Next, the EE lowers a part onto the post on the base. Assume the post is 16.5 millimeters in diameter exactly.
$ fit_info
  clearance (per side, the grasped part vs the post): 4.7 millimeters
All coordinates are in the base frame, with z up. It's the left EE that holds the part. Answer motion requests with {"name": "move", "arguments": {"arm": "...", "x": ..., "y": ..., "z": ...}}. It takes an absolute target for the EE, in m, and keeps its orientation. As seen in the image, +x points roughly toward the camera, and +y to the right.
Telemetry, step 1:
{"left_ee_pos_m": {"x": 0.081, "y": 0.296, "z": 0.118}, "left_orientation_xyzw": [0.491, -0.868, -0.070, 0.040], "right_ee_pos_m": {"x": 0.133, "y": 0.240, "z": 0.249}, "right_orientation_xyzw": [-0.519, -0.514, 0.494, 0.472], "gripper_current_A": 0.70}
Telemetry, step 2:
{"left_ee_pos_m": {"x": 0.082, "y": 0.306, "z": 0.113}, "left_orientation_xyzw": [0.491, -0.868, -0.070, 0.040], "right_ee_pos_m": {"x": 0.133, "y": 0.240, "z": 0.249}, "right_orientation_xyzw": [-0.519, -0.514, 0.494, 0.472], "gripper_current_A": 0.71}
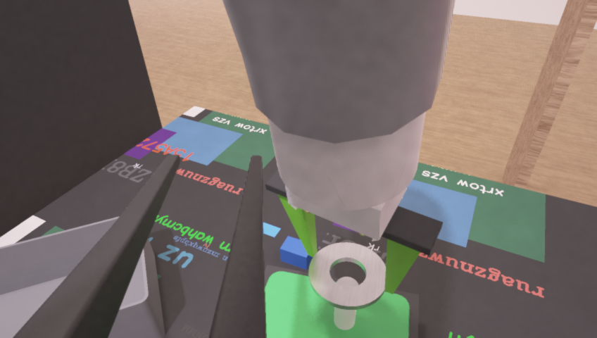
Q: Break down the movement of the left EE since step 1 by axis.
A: {"x": 0.001, "y": 0.010, "z": -0.005}

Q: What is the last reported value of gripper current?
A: 0.71 A

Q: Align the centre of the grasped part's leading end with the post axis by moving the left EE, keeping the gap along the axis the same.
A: {"name": "move", "arguments": {"arm": "left", "x": 0.085, "y": 0.306, "z": 0.113}}

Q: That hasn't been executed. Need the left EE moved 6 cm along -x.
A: {"name": "move", "arguments": {"arm": "left", "x": 0.022, "y": 0.306, "z": 0.113}}
